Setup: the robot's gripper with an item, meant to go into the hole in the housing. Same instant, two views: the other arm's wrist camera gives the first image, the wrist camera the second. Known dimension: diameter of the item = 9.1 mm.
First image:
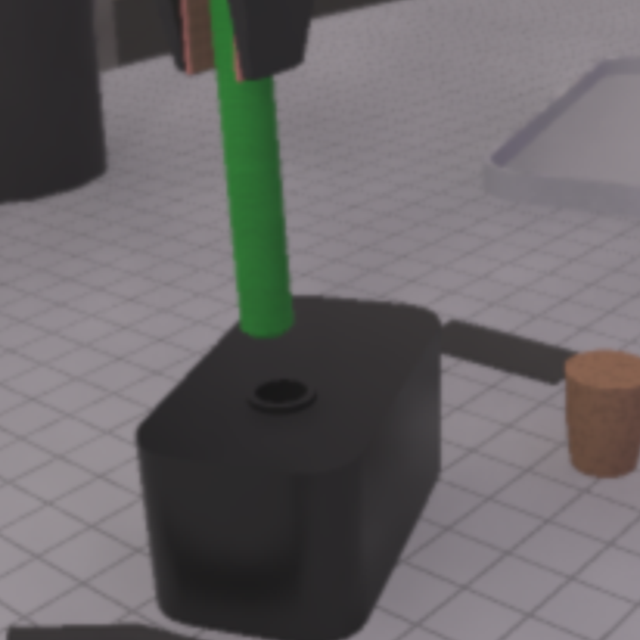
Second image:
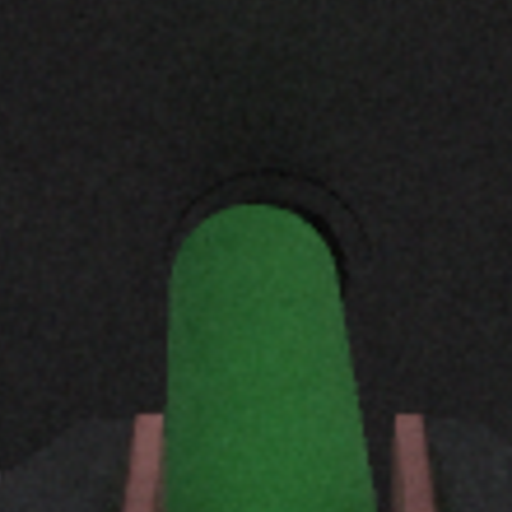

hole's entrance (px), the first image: (281, 391)
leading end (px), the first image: (267, 331)
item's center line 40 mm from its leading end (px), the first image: (247, 103)
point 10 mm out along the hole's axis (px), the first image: (278, 340)
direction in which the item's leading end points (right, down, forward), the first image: [0.06, 0.89, 0.46]
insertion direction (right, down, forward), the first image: [0.03, 0.89, 0.46]
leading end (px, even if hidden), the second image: (253, 279)
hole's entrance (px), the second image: (268, 275)
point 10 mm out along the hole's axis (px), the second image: (268, 325)
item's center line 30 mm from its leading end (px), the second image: (265, 458)
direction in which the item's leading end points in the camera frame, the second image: [-0.03, -0.13, 0.99]
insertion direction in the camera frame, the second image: [0.00, -0.14, 0.99]
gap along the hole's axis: 13.2 mm
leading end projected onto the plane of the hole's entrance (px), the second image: (255, 217)
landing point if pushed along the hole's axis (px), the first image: (272, 400)
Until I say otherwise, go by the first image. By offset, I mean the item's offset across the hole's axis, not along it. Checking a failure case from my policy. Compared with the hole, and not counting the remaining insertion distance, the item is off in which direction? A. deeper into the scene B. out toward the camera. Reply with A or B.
B
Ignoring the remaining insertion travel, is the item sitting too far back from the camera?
No.
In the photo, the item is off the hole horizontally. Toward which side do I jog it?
The right side
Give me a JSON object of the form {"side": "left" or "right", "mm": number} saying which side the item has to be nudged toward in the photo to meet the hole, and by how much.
{"side": "right", "mm": 1.7}
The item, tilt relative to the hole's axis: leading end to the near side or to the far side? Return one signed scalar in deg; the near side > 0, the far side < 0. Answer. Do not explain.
1
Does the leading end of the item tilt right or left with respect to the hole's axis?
right
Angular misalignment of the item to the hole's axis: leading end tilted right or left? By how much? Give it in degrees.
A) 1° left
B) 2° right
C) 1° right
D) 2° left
B
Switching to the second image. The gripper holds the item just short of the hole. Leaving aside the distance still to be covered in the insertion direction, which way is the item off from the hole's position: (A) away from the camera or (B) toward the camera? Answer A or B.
B
